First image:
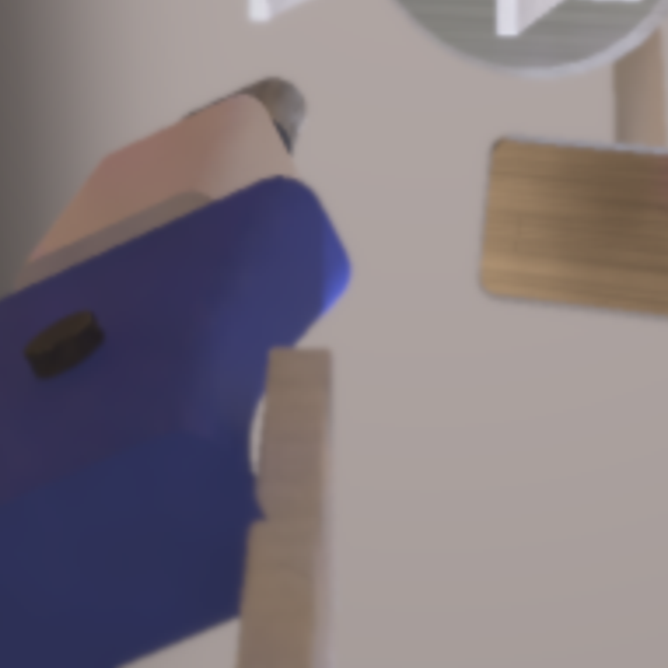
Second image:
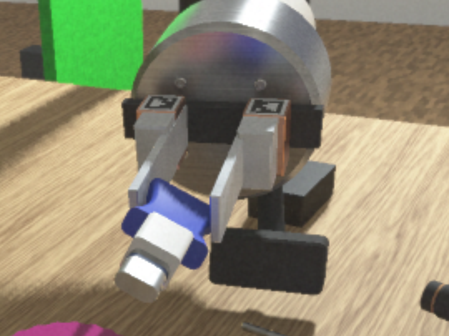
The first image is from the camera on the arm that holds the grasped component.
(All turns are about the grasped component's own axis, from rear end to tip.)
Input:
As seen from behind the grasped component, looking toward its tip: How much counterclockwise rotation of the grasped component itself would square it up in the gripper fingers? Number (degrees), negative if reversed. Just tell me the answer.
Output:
-26
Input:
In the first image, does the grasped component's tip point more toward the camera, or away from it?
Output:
Away
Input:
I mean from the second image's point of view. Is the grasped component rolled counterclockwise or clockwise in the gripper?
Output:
Clockwise
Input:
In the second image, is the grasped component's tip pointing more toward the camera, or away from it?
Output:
Toward
